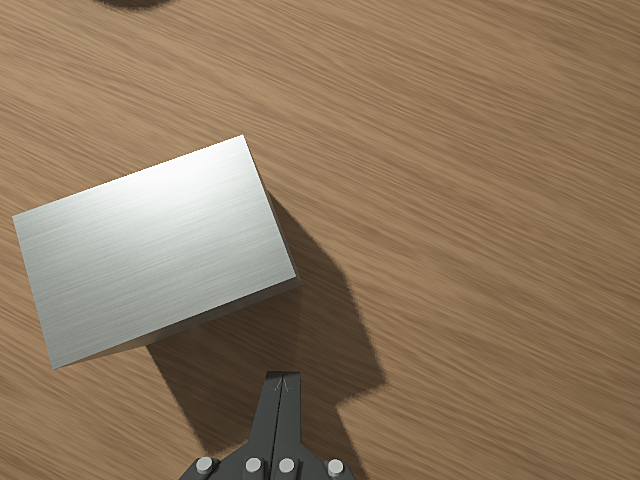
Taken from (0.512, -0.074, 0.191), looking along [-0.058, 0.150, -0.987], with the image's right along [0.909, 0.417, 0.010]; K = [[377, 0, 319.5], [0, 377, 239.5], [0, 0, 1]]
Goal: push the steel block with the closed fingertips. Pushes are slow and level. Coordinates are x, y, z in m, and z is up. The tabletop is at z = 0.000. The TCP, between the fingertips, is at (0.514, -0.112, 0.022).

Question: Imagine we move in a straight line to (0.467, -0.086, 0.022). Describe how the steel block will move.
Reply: It slides along with almost no turn.

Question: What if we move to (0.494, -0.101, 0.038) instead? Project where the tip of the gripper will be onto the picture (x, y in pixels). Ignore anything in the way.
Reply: (246, 345)

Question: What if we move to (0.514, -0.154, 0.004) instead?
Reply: (247, 465)

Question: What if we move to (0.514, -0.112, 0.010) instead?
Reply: (286, 380)
